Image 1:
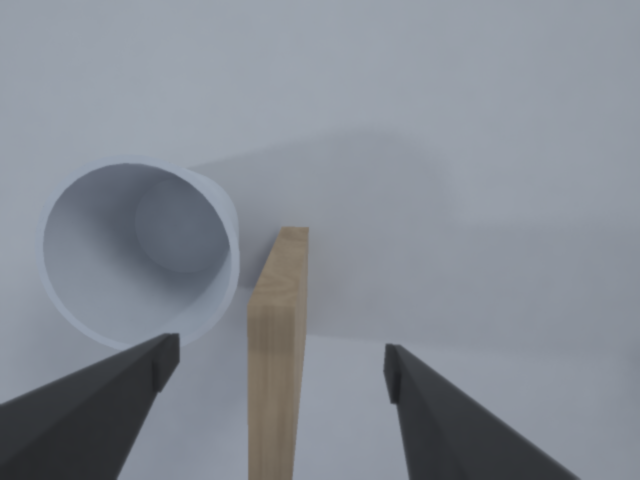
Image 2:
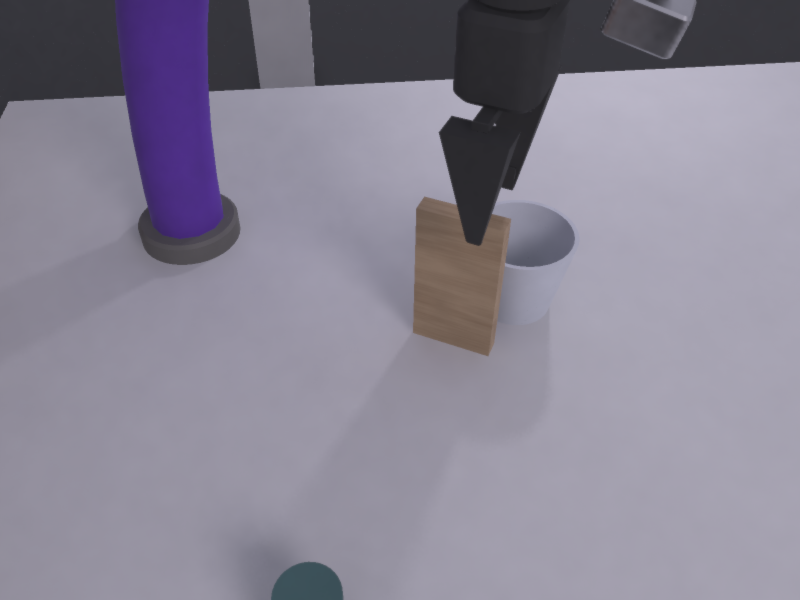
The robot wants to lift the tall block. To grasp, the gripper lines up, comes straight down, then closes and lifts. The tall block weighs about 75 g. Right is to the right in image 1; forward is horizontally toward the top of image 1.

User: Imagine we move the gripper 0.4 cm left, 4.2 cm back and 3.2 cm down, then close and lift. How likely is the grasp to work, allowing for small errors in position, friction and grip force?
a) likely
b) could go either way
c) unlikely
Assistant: a

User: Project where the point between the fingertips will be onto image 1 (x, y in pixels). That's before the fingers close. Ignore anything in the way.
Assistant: (281, 416)

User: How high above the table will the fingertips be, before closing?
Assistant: 10.4 cm

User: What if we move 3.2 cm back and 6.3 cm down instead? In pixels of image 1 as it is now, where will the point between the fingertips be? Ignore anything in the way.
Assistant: (296, 354)

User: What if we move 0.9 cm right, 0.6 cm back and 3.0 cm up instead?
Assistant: (308, 427)
